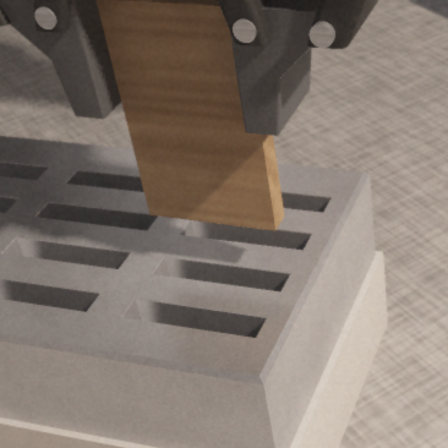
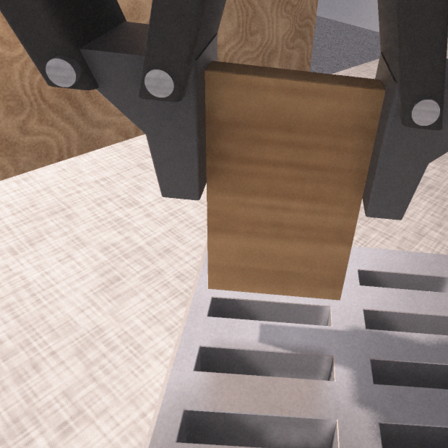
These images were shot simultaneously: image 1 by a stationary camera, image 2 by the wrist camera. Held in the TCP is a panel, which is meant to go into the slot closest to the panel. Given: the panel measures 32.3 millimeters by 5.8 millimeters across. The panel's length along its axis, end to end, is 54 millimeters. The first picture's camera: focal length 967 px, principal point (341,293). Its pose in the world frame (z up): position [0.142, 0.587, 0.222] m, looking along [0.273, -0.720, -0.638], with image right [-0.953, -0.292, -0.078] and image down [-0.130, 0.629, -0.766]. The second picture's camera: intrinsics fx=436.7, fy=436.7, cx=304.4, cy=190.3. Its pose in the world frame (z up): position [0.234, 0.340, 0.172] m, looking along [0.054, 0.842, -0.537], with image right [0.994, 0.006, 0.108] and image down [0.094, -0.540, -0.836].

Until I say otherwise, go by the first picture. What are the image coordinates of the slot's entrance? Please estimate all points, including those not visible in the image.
(220,273)

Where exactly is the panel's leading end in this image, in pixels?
(216,216)

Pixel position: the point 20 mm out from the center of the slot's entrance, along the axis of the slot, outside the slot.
(207,205)

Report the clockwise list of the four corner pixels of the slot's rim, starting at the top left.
(164,256), (290,273), (280,291), (152,273)

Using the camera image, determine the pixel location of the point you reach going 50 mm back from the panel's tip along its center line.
(177,15)

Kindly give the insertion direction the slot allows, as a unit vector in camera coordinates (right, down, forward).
[0.08, 0.77, 0.64]

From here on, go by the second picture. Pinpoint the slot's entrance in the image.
(270,311)

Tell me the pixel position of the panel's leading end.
(275,286)

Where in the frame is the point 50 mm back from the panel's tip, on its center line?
(294,95)

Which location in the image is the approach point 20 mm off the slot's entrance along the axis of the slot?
(276,256)

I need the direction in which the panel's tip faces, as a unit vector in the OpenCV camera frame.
[-0.11, 0.84, 0.54]

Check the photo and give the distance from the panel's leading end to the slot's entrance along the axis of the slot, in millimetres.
14 mm

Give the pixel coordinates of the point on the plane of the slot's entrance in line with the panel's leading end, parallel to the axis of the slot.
(271,323)

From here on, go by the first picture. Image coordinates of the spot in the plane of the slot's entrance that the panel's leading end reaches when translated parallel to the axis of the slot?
(225,262)

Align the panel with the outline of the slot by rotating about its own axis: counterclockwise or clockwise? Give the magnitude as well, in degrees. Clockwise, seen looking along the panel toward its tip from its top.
0 degrees

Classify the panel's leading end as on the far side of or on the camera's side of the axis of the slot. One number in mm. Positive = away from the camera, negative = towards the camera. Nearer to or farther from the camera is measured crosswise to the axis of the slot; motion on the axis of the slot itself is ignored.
4

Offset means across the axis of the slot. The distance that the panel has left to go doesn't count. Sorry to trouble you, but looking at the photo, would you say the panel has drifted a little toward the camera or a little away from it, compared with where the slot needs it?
away
